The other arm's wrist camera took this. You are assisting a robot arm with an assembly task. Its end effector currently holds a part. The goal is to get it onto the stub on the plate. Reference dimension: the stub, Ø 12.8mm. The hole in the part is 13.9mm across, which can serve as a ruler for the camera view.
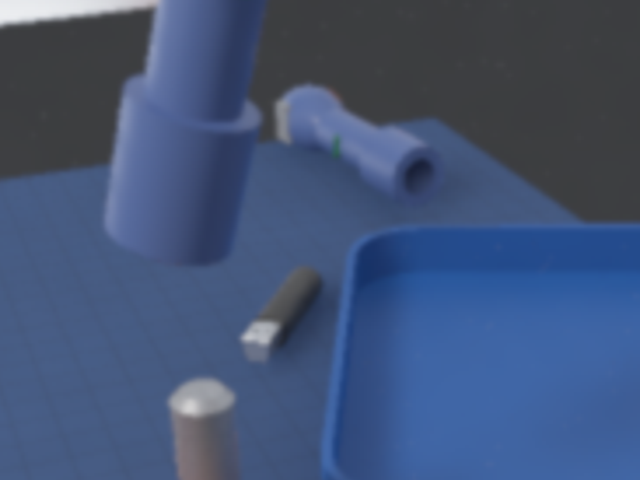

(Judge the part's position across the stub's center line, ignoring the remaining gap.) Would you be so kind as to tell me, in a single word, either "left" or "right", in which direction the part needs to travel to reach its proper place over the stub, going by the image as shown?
right

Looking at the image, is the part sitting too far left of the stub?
Yes

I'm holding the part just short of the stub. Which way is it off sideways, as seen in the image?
Left.

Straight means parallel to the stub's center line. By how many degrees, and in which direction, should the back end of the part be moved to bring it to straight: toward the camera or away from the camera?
4°, away from the camera

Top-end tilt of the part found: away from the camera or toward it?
The top end is tilted 4° toward the camera.

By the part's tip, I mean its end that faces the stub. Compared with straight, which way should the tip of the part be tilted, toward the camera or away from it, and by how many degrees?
Toward the camera, 4°

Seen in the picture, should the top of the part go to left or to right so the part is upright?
left

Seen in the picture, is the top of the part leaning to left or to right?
right

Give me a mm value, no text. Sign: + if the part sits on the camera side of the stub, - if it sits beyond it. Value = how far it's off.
6.6

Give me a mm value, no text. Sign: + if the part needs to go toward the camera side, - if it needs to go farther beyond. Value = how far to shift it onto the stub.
-6.6

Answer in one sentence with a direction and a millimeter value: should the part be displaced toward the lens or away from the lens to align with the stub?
It should be displaced 6.6 mm away from the lens.
